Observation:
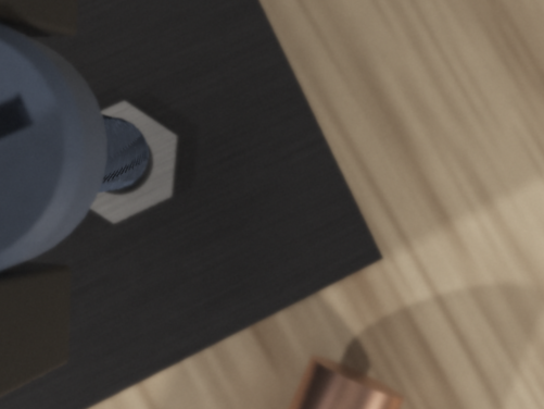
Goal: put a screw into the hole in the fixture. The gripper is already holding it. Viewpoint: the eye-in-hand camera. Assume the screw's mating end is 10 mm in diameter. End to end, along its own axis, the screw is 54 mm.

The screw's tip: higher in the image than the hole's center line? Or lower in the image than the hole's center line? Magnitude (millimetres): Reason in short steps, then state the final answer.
Leading end at x=112, y=153, hole at x=119, y=161
Gap along the axis ≈ 26.5 mm
Pushed straight in, it lands at x=141, y=160
Its miss has a component of 1.5 px up in the image
Scale that way ≈ 5.96 px/mm
Offset = 1.5 / 5.96 = 0.3 mm
Answer: 0.3 mm higher
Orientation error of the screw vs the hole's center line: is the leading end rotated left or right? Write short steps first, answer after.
Leading end at x=112, y=153
30 mm back along its center line: x=45, y=151
If it were straight, that would be at x=57, y=140
The difference has a component of 12.0 px left
At about 10.62 px/mm, that's 12.0 / 10.62 = 1.1 mm
Its back end leans asin(1.1 / 30) = 2° that way, so its leading end points right
Answer: right
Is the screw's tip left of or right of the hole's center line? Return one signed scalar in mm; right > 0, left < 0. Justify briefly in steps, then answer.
Leading end at x=112, y=153, hole at x=119, y=161
Gap along the axis ≈ 26.5 mm
Pushed straight in, it lands at x=141, y=160
Its miss has a component of 22.7 px right
Scale that way ≈ 6.17 px/mm
Offset = 22.7 / 6.17 = 3.7 mm
Answer: 3.7
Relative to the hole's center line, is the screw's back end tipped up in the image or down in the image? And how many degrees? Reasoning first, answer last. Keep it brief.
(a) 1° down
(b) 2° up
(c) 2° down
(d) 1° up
Leading end at x=112, y=153
30 mm back along its center line: x=45, y=151
If it were straight, that would be at x=57, y=140
The difference has a component of 10.6 px down in the image
At about 10.1 px/mm, that's 10.6 / 10.1 = 1.0 mm
Its back end leans asin(1.0 / 30) = 2° that way, so its leading end points up in the image
Answer: c
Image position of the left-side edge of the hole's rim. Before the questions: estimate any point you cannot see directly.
x=84, y=161
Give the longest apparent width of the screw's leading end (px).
73
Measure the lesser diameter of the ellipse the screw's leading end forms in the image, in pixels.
70
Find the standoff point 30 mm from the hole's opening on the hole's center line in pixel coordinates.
x=78, y=154
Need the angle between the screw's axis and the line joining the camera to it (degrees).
12
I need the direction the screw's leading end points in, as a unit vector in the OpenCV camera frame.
[-0.12, 0.02, 0.99]
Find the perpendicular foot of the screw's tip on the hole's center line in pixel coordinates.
x=84, y=155
